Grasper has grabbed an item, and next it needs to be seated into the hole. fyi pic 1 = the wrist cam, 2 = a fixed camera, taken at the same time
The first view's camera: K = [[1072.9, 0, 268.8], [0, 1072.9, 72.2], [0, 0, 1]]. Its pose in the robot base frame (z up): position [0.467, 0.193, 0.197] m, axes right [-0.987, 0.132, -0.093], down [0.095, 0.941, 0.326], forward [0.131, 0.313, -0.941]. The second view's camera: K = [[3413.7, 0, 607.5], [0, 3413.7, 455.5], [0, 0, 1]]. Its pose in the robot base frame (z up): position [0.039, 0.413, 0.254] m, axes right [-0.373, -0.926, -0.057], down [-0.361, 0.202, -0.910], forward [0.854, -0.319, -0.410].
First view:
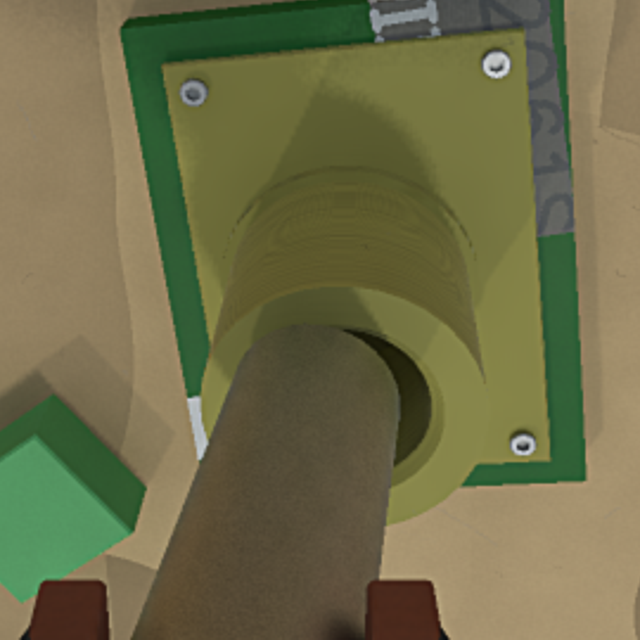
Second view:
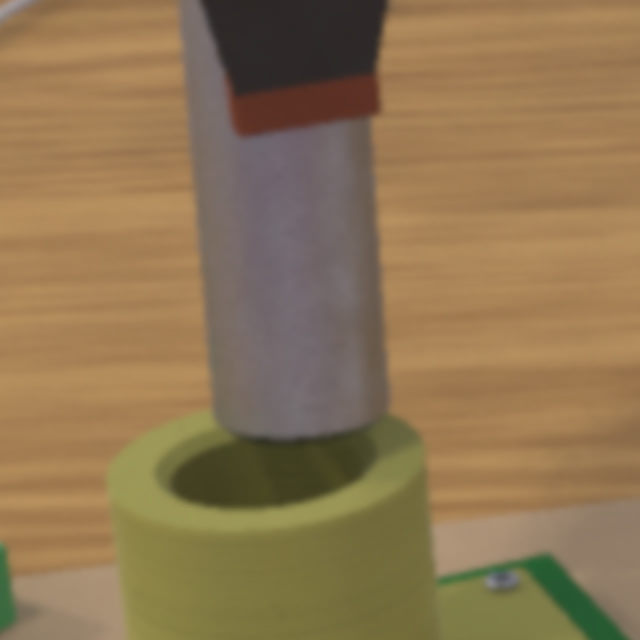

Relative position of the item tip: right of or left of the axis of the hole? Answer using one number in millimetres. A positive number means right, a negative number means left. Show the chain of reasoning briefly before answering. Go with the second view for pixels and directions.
Tip at x=302, y=422, hole at x=266, y=462
Gap along the axis ≈ 3.7 mm
Pushed straight in, it lands at x=305, y=445
Its miss has a component of 40.3 px right
Scale that way ≈ 6.84 px/mm
Offset = 40.3 / 6.84 = 5.9 mm
So: 5.9
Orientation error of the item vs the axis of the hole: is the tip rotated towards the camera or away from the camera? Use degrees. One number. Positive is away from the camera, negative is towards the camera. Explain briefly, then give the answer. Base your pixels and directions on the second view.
Tip at x=302, y=422
30 mm back along its center line: x=287, y=224
If it were straight, that would be at x=283, y=231
The difference has a component of 7.0 px away from the camera
At about 2.38 px/mm, that's 7.0 / 2.38 = 2.9 mm
Its rear end leans asin(2.9 / 30) = 6° that way, so its tip points towards the camera
So: -6
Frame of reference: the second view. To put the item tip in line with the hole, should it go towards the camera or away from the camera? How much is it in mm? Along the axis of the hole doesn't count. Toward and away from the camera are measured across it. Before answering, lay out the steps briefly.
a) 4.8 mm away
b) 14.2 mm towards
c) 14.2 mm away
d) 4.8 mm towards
The second view: tip at x=302, y=422, hole at x=266, y=462
The first view: tip at x=317, y=391, hole at x=342, y=413
Let g be the gap along the axis, d the offset away from the second view's camera, and s the offset to the right in the second view
s ≈ 5.9 mm
In the second view it looks 5.3 mm out along the axis: 0.91 g + 0.4 d = 5.3
In the first view it looks -4.1 mm across the axis (right is positive): -0.99 d + 0.11 s = -4.1
Solving: g = 3.7 mm, d = 4.8 mm
So: d
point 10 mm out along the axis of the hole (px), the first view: x=340, y=454
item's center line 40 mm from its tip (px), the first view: x=269, y=578
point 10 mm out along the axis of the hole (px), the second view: x=259, y=399
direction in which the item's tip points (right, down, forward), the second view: [0.04, 0.95, 0.32]
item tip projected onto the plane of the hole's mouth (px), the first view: x=318, y=377
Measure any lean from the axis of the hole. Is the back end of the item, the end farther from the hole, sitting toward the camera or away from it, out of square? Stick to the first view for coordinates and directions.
Toward the camera
